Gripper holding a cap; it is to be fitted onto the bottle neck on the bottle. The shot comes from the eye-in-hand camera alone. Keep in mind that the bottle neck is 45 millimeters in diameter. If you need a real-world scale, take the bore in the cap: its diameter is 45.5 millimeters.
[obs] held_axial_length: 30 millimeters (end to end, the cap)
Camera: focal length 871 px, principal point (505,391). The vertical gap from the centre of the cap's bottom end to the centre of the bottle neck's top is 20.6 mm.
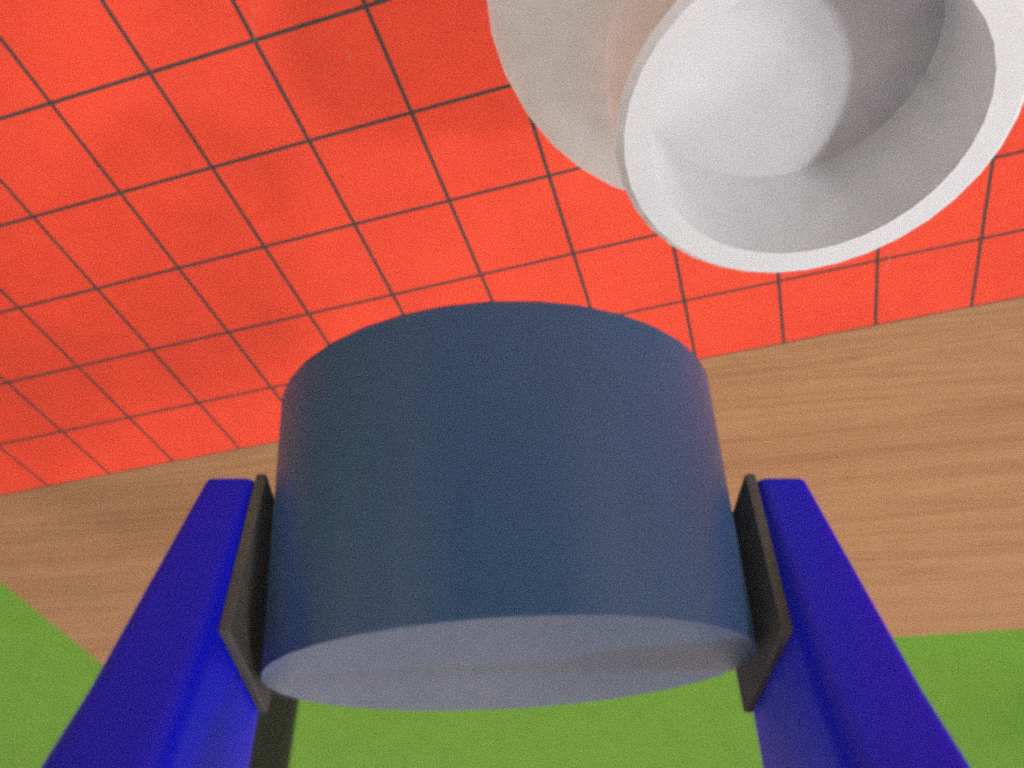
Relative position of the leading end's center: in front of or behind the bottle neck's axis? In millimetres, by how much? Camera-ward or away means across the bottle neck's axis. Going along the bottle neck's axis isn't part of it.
16.6 mm behind

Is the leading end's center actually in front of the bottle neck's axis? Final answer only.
no

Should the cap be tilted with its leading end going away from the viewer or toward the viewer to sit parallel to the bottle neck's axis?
away

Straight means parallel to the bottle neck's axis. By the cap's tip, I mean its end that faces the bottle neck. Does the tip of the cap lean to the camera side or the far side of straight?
It leans to the camera side, by 13°.

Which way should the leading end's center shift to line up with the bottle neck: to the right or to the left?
right

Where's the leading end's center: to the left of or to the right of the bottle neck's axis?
left

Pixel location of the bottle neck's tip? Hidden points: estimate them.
(817,126)

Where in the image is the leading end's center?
(496,416)

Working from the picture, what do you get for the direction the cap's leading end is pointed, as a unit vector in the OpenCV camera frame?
[-0.05, -0.88, 0.46]

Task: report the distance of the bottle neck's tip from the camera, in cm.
10.8 cm

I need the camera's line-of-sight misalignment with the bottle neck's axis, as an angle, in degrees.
37

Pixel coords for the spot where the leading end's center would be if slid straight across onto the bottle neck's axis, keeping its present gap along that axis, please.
(867,246)

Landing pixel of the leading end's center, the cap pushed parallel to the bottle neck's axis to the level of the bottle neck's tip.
(497,297)
